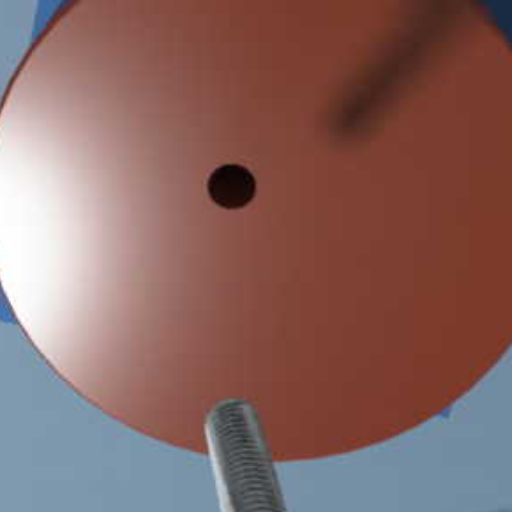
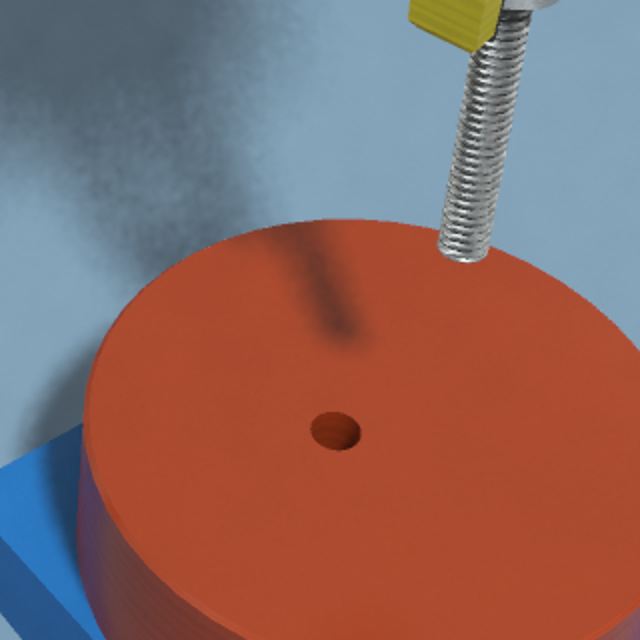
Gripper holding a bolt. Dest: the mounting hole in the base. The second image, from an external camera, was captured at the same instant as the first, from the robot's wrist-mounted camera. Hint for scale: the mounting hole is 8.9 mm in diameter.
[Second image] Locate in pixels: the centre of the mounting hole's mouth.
[335, 431]
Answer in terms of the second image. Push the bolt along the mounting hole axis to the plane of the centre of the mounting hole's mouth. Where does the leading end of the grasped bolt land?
[412, 466]
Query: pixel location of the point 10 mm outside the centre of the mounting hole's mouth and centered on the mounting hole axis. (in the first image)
[229, 209]
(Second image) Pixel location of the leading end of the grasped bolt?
[462, 250]
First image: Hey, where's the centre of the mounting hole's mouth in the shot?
[231, 186]
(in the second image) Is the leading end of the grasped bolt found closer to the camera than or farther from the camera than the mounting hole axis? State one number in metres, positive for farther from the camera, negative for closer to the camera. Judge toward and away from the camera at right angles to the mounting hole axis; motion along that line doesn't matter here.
-0.004
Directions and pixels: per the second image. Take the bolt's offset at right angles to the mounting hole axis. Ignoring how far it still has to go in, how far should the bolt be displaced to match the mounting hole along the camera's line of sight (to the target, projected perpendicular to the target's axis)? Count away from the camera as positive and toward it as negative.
+4 mm
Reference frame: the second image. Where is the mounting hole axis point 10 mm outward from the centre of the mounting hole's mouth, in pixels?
[343, 392]
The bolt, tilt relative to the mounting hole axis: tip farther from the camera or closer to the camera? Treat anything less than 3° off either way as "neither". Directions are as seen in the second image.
Closer
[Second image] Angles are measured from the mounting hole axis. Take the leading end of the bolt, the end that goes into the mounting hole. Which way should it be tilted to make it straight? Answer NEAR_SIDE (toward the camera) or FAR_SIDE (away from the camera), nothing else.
FAR_SIDE
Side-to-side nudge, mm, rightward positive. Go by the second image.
-14 mm
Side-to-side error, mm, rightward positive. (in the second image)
14 mm
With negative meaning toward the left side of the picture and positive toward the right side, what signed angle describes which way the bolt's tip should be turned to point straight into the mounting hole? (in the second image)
-2°
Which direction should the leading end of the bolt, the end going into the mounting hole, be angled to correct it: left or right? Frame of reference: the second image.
left
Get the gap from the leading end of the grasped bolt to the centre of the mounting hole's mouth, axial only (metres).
0.052
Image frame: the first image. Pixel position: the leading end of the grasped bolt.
[232, 422]
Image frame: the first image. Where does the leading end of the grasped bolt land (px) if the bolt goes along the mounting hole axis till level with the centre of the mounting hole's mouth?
[243, 260]
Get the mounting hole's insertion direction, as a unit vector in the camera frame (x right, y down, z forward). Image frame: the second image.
[-0.03, 0.73, 0.68]
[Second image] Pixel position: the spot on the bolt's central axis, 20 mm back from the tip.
[482, 138]
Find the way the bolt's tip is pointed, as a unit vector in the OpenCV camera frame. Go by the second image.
[-0.05, 0.84, 0.53]
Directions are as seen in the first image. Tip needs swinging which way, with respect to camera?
Toward the camera.
